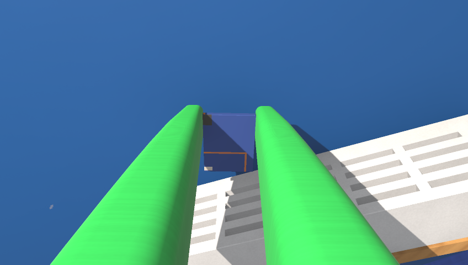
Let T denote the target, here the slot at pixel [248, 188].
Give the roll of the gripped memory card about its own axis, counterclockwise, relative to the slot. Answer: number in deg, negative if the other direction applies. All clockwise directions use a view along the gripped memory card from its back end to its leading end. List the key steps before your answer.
Across its leading end, its midline runs from x=204, y=170 to x=252, y=170
Matched to the slot, that would run from x=204, y=170 to x=252, y=170
So it's rolled about 0°
Final answer: 0
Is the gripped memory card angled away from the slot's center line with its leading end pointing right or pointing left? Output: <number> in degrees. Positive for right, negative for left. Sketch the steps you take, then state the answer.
Leading end at x=228, y=170
30 mm back along its center line: x=229, y=117
If it were straight, that would be at x=206, y=122
The difference has a component of 22.3 px right
At about 2.21 px/mm, that's 22.3 / 2.21 = 10.1 mm
Its back end leans asin(10.1 / 30) = 20° that way, so its leading end points left
Final answer: -20
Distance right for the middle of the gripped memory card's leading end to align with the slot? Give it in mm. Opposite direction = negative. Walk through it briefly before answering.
Leading end at x=228, y=170, slot at x=248, y=188
Gap along the axis ≈ 16.0 mm
Pushed straight in, it lands at x=238, y=192
Its miss has a component of 11.3 px left
Scale that way ≈ 1.91 px/mm
Offset = 11.3 / 1.91 = 5.9 mm
Final answer: 5.9
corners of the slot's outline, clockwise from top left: x=225, y=191, x=272, y=179, x=273, y=184, x=225, y=196
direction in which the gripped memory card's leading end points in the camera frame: [-0.02, 0.85, 0.52]
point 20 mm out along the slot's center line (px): x=236, y=159
